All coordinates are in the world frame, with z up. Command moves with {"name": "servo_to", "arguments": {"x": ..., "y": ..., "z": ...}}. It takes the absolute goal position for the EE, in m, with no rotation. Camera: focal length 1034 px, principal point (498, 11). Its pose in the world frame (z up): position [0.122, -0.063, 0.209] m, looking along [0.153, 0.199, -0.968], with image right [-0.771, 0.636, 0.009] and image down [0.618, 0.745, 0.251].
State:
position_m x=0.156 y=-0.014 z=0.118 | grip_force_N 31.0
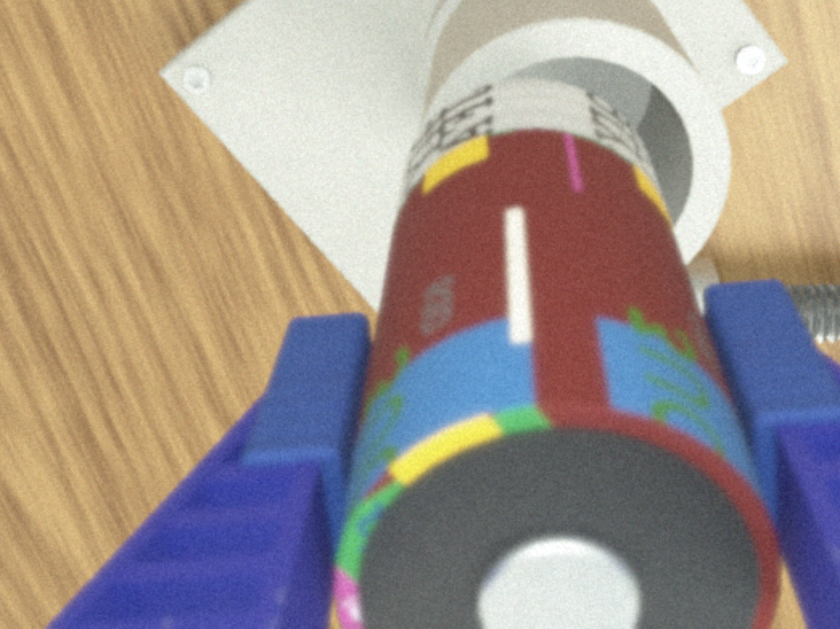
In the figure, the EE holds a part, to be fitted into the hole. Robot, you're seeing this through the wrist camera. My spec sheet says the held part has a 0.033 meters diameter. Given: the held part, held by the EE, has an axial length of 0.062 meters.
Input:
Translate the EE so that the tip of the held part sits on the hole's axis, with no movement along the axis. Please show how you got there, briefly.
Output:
Now at x=0.156 y=-0.014 z=0.118
Move by x=-0.005 y=0.005 z=0.000
x: 0.156 - 0.005 = 0.151
y: -0.014 + 0.005 = -0.009
z: 0.118 + 0.000 = 0.118
Answer: {"name": "servo_to", "arguments": {"x": 0.151, "y": -0.009, "z": 0.118}}
